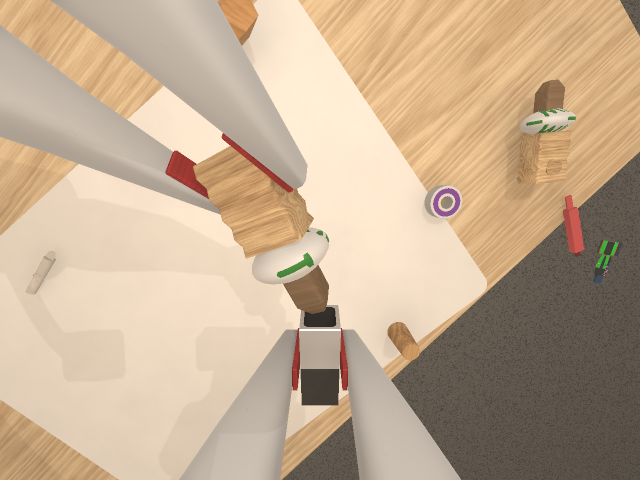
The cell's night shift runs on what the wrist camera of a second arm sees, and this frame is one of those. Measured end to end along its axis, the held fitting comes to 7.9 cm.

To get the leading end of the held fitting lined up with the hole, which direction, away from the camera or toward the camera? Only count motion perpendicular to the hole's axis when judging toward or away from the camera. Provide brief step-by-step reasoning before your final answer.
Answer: Tip at (319, 307), hole at (320, 316)
Gap along the axis ≈ 2.5 mm
Pushed straight in, it lands at (319, 311)
Its miss has a component of 4.7 px away from the camera
Scale that way ≈ 1.33 px/mm
Offset = 4.7 / 1.33 = 3.5 mm
Answer: Toward

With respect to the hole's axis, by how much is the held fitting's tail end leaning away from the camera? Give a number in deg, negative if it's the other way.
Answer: 0

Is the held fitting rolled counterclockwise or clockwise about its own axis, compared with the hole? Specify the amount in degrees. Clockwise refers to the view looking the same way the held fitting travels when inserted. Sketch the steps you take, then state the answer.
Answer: Across its tip, its midline runs from (312, 308) to (326, 305)
Matched to the hole, that would run from (312, 310) to (326, 304)
So it's rolled about 13° clockwise
Answer: Clockwise, 13°

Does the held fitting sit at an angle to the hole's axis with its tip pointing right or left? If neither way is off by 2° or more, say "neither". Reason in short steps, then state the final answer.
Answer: Tip at (319, 307)
50 mm back along its center line: (268, 215)
If it were straight, that would be at (319, 204)
The difference has a component of 51.4 px left
At about 2.45 px/mm, that's 51.4 / 2.45 = 21.0 mm
Its tail end leans asin(21.0 / 50) = 25° that way, so its tip points right
Answer: Right

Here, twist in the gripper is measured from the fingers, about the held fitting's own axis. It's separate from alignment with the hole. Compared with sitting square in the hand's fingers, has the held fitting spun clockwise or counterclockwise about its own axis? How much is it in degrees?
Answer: Counterclockwise, 11°

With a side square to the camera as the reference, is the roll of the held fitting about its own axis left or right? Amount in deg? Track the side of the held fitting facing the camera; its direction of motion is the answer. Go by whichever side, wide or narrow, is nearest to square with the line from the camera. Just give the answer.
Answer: Left, 30°
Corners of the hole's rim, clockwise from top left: (305, 306), (334, 306), (336, 326), (303, 326)
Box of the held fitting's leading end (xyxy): [310, 300, 327, 314]
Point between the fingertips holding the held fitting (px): (263, 193)
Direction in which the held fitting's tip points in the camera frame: [0.42, 0.84, 0.34]
